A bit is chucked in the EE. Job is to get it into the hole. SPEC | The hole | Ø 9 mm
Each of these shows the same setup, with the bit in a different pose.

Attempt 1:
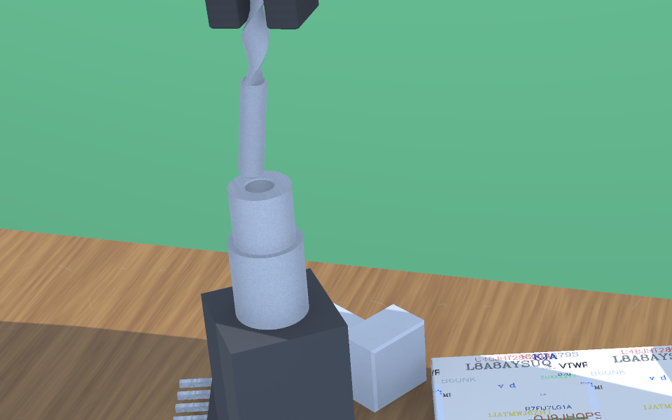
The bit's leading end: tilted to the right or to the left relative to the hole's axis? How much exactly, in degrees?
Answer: Left, 7°
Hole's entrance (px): (259, 185)

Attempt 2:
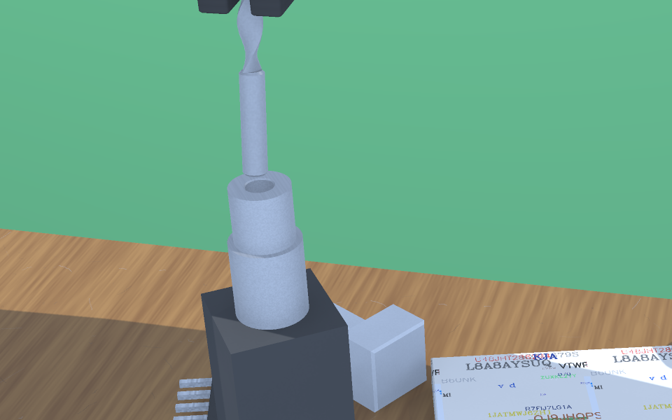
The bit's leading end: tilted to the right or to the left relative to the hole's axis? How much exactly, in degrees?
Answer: Left, 4°
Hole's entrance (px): (259, 185)
